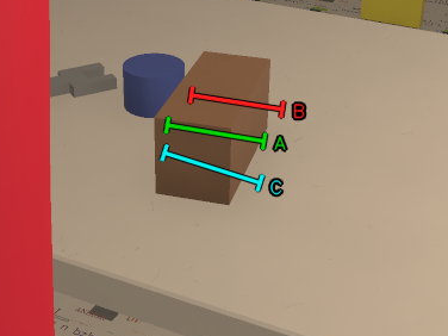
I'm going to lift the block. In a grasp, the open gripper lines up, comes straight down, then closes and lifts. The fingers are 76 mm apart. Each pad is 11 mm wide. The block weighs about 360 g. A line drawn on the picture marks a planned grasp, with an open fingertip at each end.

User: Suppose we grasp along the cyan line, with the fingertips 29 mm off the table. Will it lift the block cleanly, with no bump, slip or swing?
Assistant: No
